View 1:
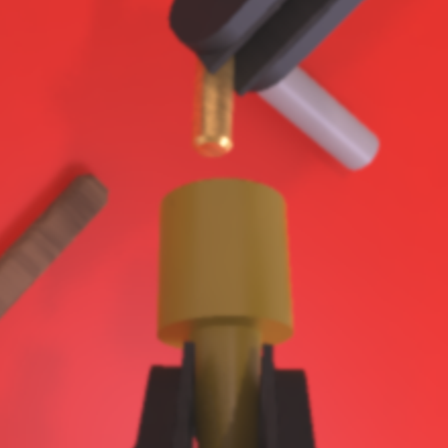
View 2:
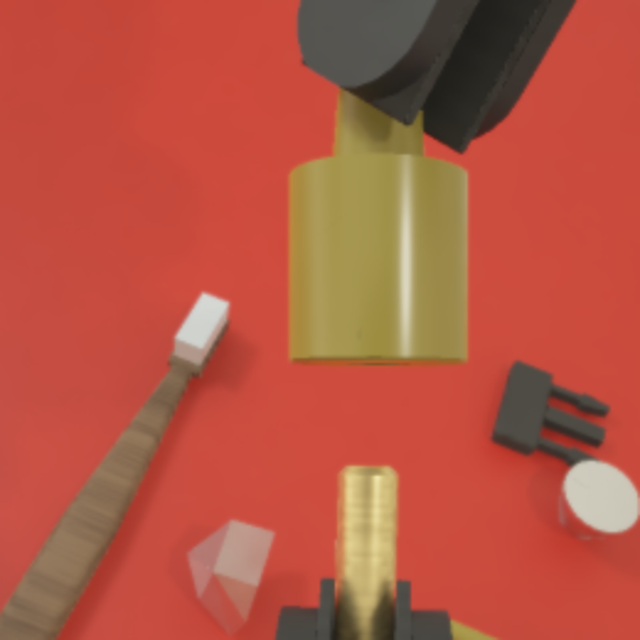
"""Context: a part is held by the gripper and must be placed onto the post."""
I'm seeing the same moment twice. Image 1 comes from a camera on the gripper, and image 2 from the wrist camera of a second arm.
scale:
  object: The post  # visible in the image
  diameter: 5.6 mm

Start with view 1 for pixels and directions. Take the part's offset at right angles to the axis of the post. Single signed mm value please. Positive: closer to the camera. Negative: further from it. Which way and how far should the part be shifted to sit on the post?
-2
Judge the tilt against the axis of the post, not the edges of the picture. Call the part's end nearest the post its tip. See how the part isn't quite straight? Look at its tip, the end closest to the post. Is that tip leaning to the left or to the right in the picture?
Left
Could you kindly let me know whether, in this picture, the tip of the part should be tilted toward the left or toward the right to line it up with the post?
The tip should be tilted toward the right.
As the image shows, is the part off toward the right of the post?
Yes
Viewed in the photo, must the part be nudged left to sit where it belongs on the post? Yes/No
Yes
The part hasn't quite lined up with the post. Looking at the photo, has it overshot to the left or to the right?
It has overshot to the right.
